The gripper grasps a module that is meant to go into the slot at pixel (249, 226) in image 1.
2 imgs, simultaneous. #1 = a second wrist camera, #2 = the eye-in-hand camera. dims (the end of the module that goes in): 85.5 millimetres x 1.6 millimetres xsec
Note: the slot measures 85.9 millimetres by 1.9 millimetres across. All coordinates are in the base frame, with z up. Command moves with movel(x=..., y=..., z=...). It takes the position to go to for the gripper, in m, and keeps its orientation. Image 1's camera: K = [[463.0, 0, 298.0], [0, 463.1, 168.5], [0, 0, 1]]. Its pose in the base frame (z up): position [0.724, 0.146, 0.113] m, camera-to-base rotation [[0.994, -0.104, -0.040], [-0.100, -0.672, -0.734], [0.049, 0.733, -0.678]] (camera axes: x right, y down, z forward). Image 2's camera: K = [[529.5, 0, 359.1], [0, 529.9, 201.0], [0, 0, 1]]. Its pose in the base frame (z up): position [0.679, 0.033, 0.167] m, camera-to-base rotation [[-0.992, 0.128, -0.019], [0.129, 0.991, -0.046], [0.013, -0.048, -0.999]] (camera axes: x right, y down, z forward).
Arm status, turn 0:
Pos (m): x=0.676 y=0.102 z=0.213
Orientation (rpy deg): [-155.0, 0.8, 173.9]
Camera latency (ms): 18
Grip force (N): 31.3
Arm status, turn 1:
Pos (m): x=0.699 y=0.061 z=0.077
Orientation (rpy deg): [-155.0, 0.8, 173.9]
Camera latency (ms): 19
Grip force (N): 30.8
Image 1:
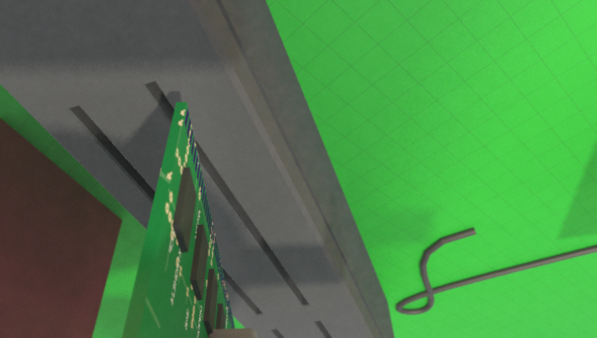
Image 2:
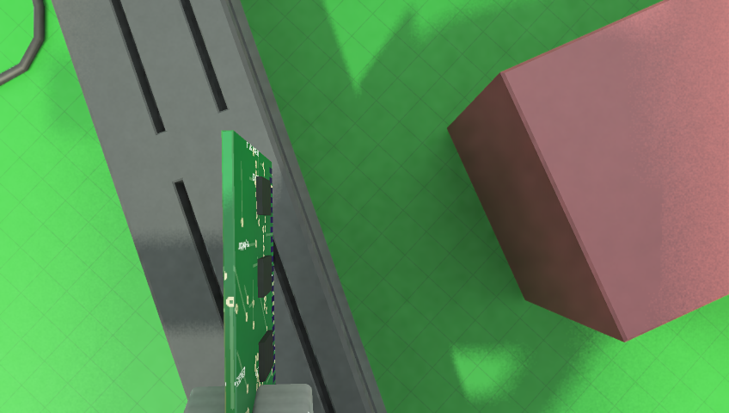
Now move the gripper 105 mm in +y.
movel(x=0.699, y=0.166, z=0.077)
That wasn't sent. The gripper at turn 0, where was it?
x=0.676 y=0.102 z=0.213
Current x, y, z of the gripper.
x=0.699 y=0.061 z=0.077
